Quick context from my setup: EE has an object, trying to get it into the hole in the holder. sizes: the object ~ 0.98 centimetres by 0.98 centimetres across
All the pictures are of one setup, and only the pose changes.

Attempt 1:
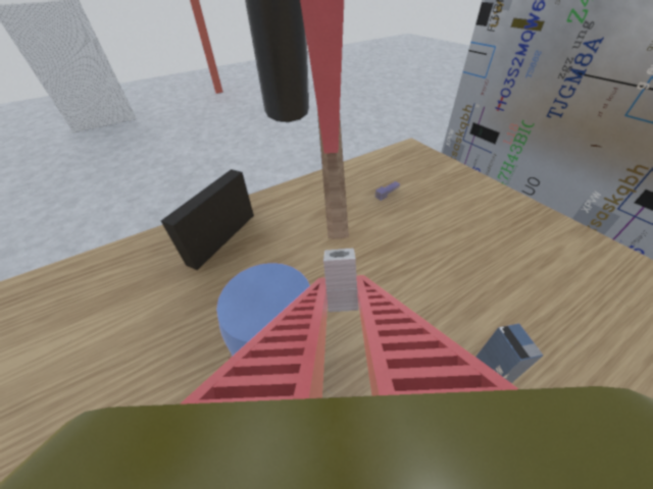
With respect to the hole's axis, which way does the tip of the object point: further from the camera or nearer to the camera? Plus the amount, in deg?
Nearer, 6.3°
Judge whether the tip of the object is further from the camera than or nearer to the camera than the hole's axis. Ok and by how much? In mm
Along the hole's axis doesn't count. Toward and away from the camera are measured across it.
Nearer, 2.4 mm
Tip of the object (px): (338, 237)
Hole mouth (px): (339, 253)
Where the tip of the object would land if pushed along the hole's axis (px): (339, 255)
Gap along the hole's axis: 9.1 mm

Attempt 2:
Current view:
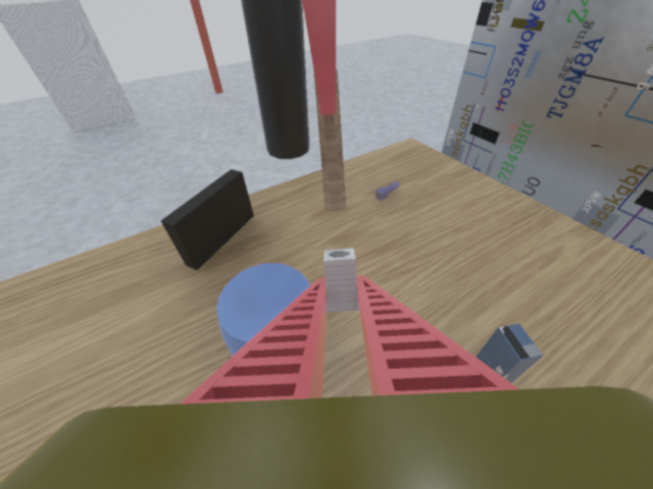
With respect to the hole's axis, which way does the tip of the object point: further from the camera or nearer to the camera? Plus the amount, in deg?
Further, 0.3°
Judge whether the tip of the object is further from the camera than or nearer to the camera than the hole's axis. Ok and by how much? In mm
Nearer, 0.1 mm
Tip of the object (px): (335, 209)
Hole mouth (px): (339, 253)
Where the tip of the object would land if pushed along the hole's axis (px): (339, 253)
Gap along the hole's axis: 22.1 mm

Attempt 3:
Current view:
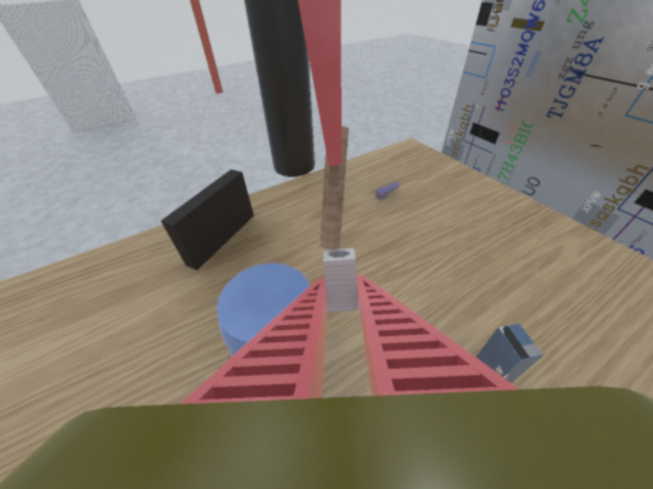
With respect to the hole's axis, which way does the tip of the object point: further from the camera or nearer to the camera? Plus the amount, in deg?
Nearer, 2.3°
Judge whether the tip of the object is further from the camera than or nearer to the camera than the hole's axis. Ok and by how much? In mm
Further, 6.1 mm
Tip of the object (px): (330, 246)
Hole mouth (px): (339, 253)
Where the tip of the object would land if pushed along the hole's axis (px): (330, 250)
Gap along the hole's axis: 2.1 mm

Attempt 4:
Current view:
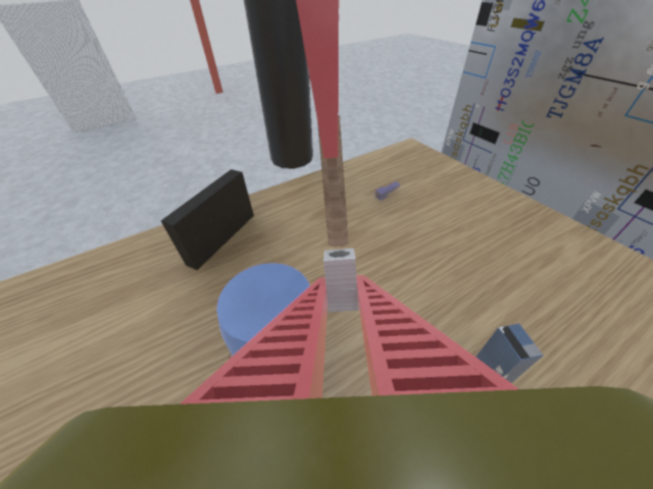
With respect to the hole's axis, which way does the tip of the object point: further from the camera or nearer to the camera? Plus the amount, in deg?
0.0°
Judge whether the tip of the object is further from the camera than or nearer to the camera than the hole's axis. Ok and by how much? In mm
0.0 mm
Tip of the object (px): (338, 243)
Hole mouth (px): (339, 253)
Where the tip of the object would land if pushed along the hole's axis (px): (339, 253)
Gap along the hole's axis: 5.2 mm

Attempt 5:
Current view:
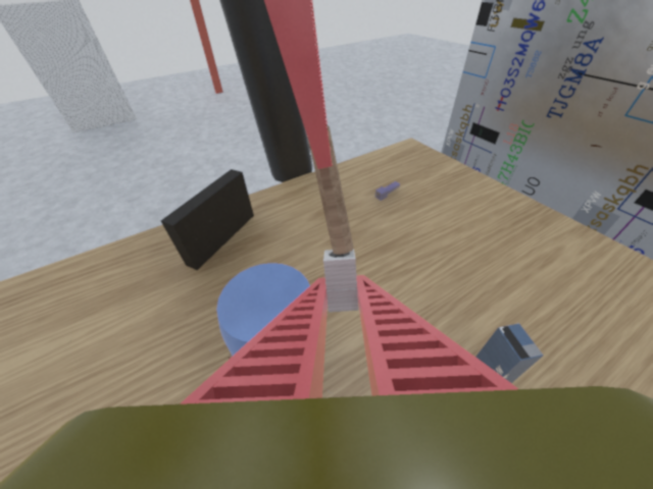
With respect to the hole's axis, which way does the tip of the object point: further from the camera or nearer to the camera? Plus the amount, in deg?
Nearer, 1.5°
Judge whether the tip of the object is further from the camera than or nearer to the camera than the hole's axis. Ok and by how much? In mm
Nearer, 0.4 mm
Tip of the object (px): (343, 250)
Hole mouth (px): (339, 253)
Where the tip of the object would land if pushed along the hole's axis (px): (343, 253)
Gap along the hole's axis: 1.6 mm

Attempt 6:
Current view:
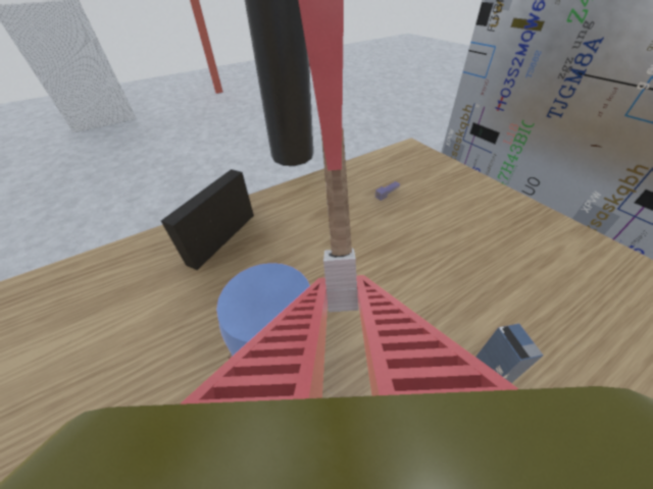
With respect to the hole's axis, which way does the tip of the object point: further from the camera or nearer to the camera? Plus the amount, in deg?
Nearer, 2.2°
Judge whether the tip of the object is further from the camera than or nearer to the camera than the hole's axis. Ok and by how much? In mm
Further, 0.6 mm
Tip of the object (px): (341, 252)
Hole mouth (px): (339, 253)
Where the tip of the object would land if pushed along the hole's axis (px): (341, 253)
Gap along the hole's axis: 0.3 mm

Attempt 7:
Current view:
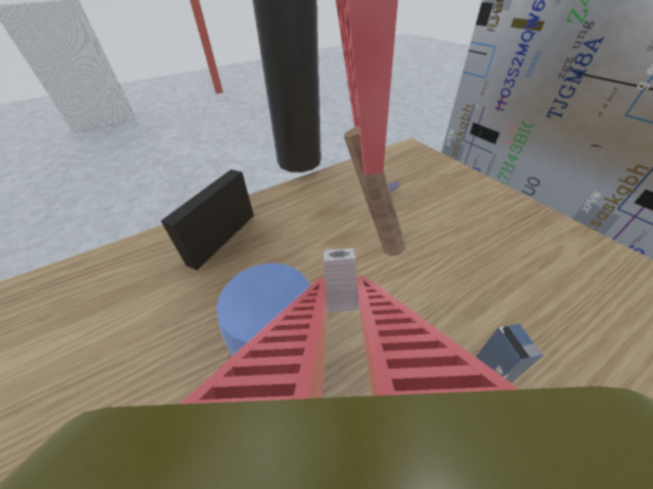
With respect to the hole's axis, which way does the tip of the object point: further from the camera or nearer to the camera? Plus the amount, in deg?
Further, 20.3°
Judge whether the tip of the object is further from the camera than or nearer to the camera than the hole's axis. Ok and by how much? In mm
Nearer, 3.3 mm
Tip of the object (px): (395, 248)
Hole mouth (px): (339, 253)
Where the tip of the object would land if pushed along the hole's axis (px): (395, 253)
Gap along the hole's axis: 2.4 mm

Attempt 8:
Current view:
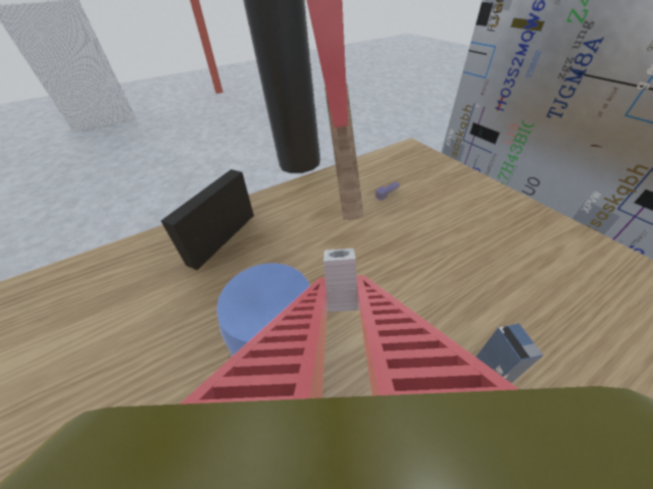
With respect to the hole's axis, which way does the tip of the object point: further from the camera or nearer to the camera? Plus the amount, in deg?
Nearer, 2.5°
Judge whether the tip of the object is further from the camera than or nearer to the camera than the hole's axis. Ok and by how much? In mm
Further, 1.0 mm
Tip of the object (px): (353, 217)
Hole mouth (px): (339, 253)
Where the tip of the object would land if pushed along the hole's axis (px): (355, 251)
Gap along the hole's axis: 17.2 mm
